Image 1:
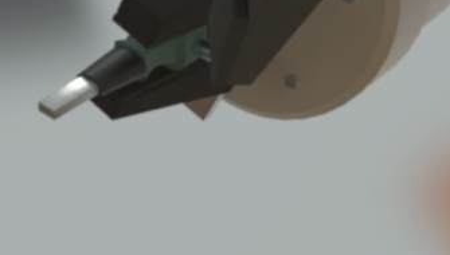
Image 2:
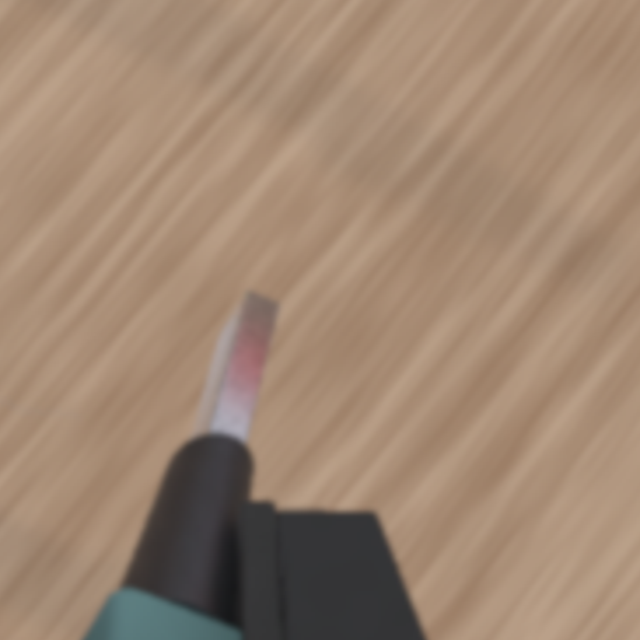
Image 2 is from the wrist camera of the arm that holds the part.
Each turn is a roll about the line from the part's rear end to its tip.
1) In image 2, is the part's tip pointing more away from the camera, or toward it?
away
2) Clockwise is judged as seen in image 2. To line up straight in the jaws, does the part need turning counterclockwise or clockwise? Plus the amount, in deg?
counterclockwise, 17°
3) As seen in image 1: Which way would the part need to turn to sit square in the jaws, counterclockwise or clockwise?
clockwise
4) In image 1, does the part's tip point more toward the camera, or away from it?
toward
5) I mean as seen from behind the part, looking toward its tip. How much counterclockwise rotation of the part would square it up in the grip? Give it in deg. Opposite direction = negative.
17
